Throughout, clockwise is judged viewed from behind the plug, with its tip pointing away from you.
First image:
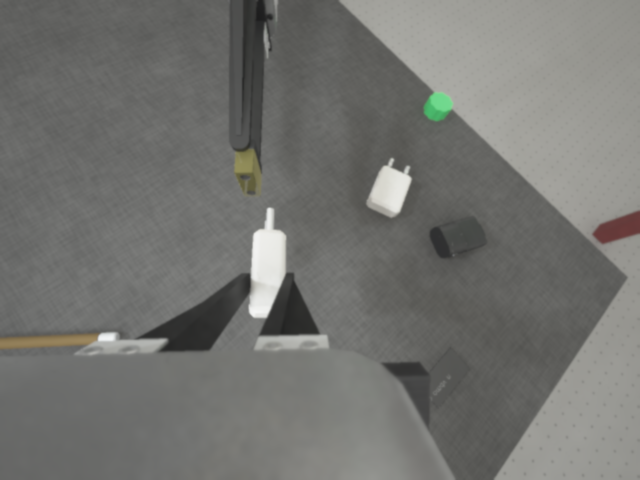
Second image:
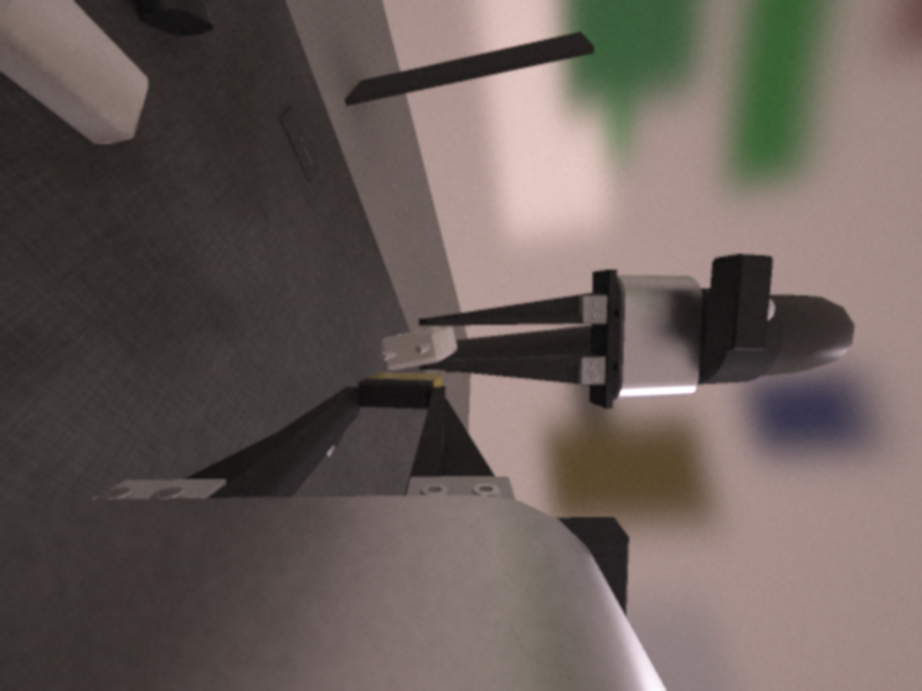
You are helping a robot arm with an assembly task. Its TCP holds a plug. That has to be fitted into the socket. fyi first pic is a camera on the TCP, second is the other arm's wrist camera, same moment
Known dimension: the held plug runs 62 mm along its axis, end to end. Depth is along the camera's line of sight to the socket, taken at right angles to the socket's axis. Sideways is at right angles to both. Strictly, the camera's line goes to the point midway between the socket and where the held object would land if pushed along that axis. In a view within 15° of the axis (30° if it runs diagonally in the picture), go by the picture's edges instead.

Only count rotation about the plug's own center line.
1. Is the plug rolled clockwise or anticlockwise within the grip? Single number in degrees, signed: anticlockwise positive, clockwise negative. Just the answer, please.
-11.6
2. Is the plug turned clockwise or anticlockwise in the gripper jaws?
clockwise
